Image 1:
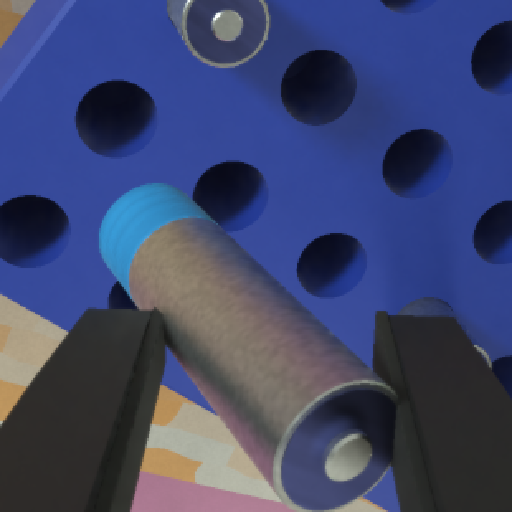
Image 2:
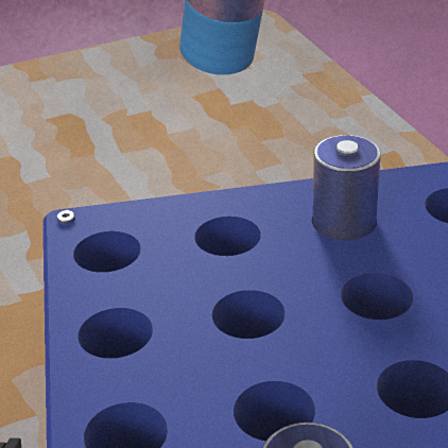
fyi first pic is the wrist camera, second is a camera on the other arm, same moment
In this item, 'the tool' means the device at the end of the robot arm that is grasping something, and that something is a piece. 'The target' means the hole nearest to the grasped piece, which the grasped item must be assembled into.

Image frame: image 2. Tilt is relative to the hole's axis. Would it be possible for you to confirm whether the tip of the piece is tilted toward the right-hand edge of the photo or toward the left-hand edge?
It is tilted toward the left-hand edge.

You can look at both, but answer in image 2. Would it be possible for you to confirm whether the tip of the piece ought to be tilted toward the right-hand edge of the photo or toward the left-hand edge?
It ought to be tilted toward the right-hand edge.

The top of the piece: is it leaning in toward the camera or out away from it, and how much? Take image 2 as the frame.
In toward the camera, 11 degrees

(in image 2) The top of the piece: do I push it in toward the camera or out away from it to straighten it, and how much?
Out away from the camera, 11 degrees

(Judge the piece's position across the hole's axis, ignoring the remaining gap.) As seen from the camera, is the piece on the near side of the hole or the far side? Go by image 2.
near
